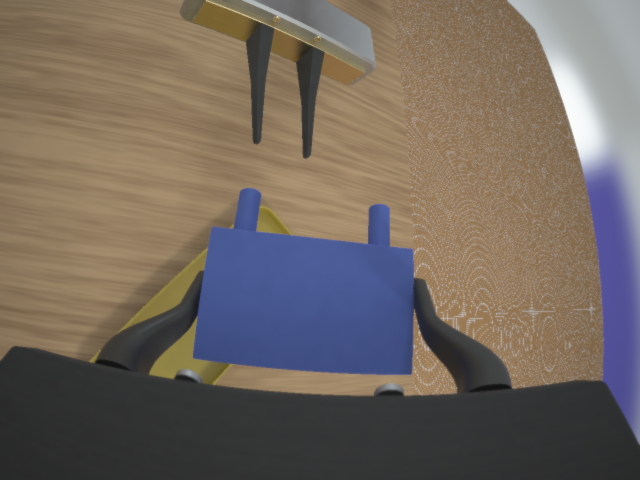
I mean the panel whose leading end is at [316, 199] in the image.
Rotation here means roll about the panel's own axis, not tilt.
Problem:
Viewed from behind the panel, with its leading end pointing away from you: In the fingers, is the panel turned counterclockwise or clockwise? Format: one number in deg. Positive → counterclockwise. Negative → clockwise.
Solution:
-9.7
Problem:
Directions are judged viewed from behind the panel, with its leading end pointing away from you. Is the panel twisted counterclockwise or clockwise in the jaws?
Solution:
clockwise
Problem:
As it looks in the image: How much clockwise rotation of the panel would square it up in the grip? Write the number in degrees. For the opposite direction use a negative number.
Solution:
-9.7
